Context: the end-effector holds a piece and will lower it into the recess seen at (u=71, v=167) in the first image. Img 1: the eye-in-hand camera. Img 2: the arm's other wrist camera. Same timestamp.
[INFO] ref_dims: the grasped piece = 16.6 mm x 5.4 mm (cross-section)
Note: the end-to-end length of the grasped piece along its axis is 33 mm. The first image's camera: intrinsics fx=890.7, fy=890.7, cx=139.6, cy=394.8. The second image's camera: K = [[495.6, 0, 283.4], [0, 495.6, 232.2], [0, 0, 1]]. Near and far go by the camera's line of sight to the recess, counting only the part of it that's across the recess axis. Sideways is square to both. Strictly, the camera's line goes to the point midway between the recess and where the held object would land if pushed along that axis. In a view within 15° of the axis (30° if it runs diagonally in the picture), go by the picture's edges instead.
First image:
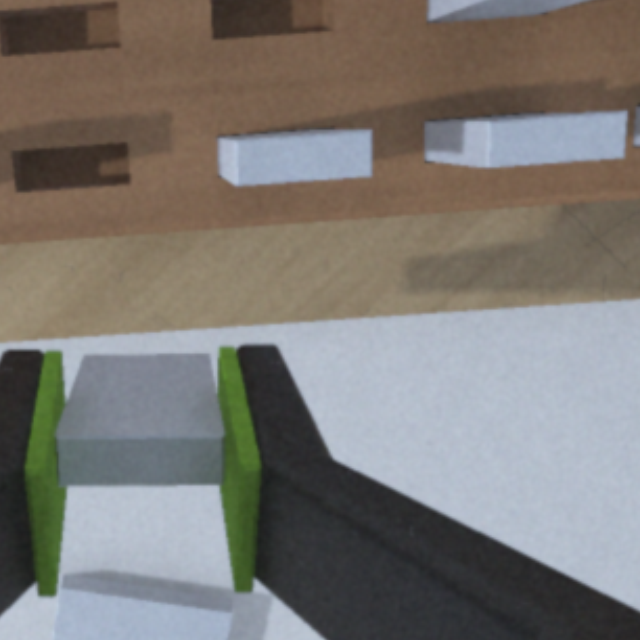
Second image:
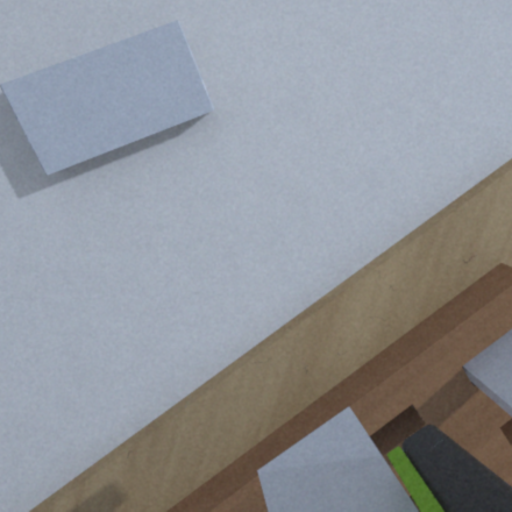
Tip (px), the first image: (146, 373)
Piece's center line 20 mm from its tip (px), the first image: (143, 420)
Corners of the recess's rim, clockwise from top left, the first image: (11, 150), (127, 142), (131, 184), (15, 193)
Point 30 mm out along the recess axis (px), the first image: (49, 179)
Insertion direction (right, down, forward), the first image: [0.01, -0.29, 0.96]
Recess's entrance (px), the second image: (386, 438)
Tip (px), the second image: (311, 449)
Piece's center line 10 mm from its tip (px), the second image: (332, 495)
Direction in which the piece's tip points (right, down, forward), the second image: [-0.23, -0.20, 0.95]
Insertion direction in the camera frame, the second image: [-0.21, -0.21, 0.95]
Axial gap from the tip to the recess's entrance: 22.1 mm
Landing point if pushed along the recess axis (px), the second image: (281, 378)
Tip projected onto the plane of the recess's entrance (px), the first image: (147, 335)

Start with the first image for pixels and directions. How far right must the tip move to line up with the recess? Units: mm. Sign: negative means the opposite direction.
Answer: -11.4

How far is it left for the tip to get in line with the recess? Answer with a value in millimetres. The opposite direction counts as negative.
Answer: +11.4

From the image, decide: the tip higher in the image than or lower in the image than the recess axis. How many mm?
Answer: 25.6 mm lower

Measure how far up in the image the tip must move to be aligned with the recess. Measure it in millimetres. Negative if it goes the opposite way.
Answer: +25.6

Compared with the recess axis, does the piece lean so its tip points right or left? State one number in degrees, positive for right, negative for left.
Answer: +1

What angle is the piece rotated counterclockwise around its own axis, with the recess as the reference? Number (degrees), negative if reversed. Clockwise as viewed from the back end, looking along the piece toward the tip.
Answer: -3

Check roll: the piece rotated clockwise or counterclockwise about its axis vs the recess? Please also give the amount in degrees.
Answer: 3 degrees clockwise
